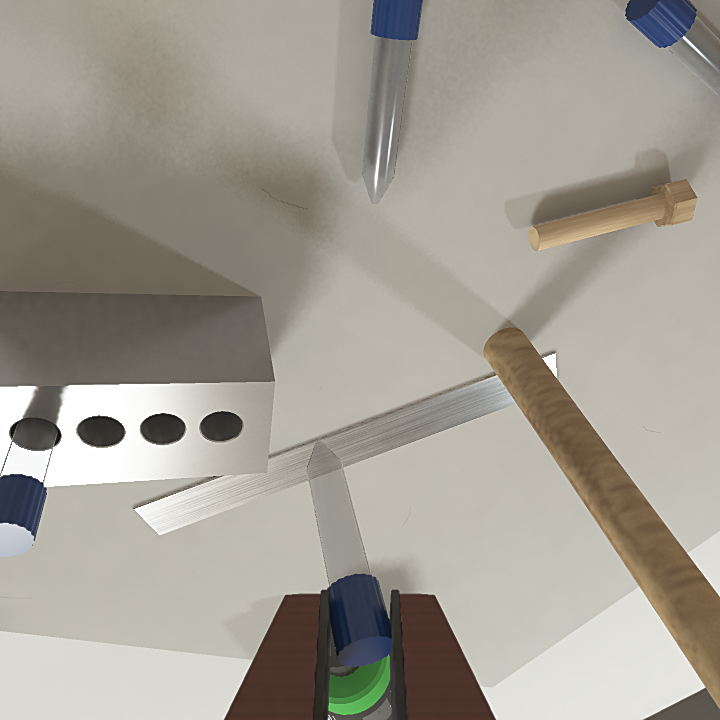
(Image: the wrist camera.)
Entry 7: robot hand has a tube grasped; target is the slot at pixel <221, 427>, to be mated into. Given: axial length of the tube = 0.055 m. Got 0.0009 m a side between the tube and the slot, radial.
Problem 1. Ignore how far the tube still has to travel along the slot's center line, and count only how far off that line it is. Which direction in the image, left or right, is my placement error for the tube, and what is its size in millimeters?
Right, 24.6 mm
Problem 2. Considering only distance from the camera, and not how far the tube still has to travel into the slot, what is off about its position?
It is too far from the camera
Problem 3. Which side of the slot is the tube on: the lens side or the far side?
the far side
